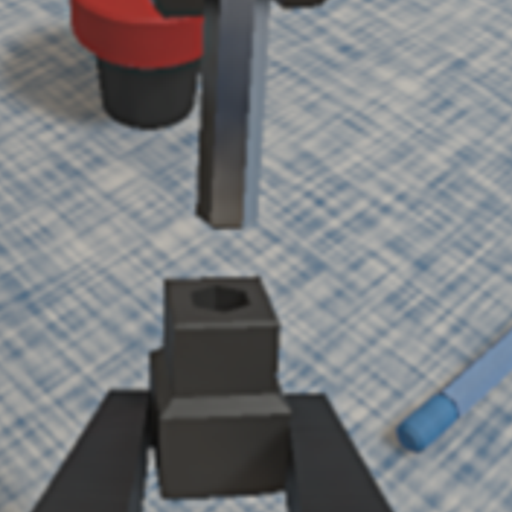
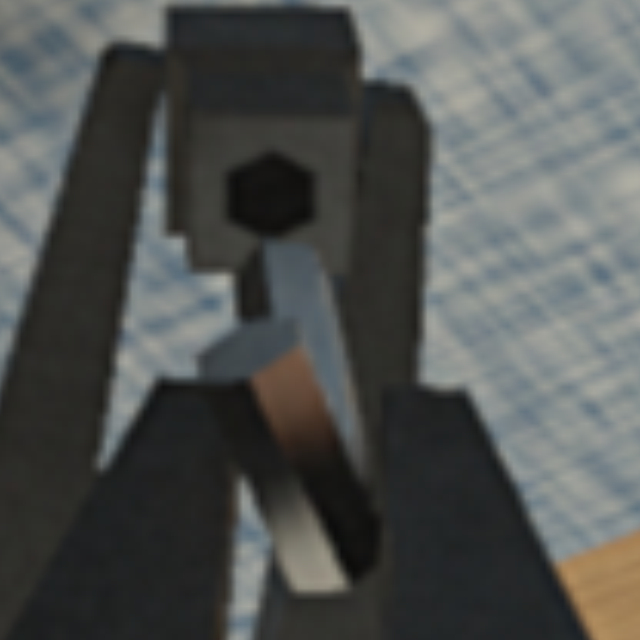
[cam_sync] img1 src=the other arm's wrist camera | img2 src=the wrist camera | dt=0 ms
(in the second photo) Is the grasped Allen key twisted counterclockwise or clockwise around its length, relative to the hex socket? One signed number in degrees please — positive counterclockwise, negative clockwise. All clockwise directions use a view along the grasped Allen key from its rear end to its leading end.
23
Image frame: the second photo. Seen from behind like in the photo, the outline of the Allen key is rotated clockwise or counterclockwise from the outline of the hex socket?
counterclockwise
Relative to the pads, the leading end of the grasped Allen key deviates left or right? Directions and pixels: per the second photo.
left
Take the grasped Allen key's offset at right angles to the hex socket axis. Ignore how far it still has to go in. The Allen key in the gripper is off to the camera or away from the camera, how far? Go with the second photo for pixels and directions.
Away from the camera, 2.1 mm.
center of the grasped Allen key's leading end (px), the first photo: (226, 220)
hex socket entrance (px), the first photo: (220, 298)
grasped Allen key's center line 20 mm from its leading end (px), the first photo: (235, 43)
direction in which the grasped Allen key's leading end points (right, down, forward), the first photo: [-0.05, 0.95, 0.30]
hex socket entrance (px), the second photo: (271, 196)
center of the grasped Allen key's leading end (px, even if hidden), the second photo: (280, 280)
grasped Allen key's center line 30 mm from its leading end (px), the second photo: (317, 493)
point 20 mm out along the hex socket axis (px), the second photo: (289, 309)
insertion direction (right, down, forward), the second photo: [-0.10, -0.21, 0.97]
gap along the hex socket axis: 10.5 mm
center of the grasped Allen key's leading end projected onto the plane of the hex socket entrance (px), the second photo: (271, 222)
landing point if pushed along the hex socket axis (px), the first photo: (223, 306)
